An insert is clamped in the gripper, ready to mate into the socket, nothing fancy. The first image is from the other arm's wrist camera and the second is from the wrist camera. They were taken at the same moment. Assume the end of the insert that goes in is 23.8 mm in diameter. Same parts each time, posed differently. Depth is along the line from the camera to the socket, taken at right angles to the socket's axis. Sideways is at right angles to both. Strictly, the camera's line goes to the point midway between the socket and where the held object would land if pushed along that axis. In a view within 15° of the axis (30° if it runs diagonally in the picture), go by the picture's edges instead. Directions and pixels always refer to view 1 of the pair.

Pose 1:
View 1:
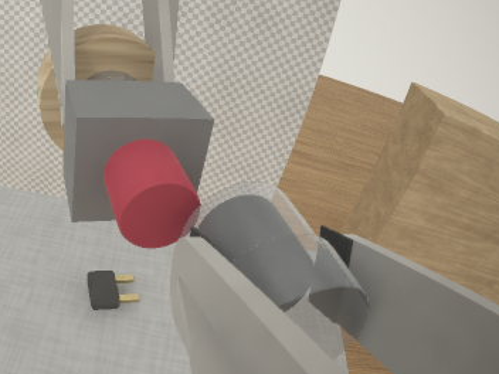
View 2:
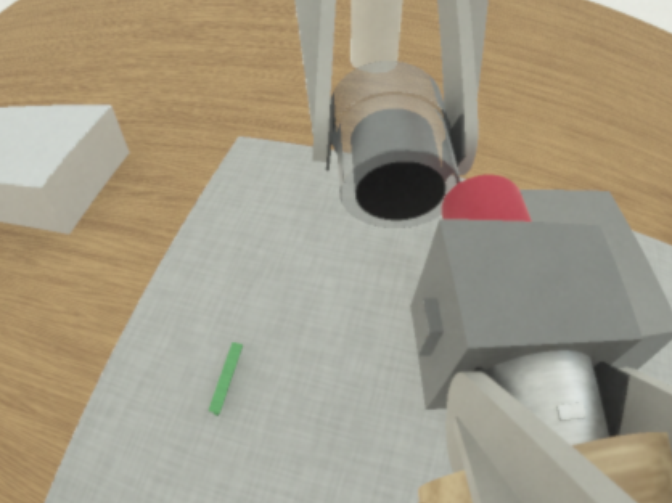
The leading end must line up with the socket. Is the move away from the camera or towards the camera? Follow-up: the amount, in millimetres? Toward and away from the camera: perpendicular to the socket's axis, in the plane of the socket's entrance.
Away, 14.5 mm

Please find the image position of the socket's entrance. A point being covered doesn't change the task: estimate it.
(237, 233)

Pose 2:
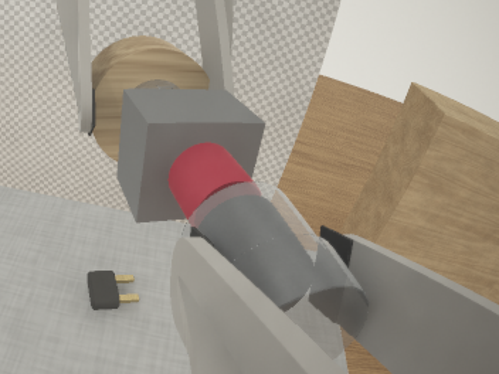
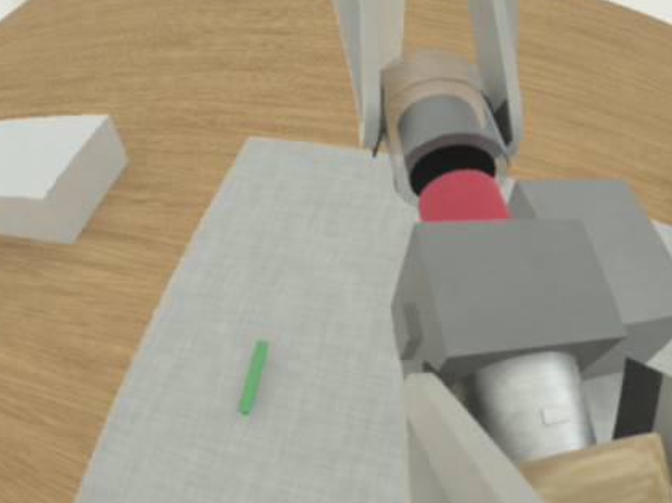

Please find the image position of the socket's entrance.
(237, 233)

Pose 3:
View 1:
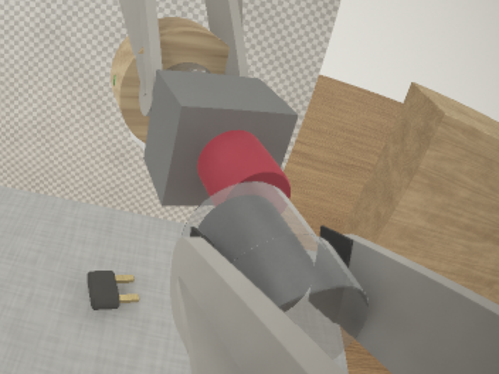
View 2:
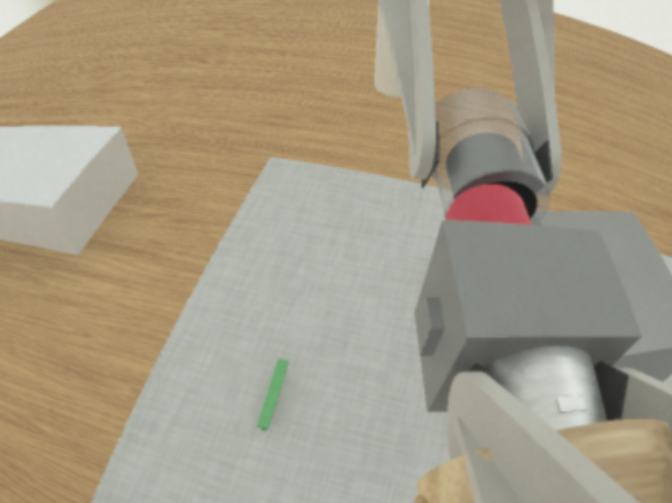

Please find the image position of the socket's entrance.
(237, 233)
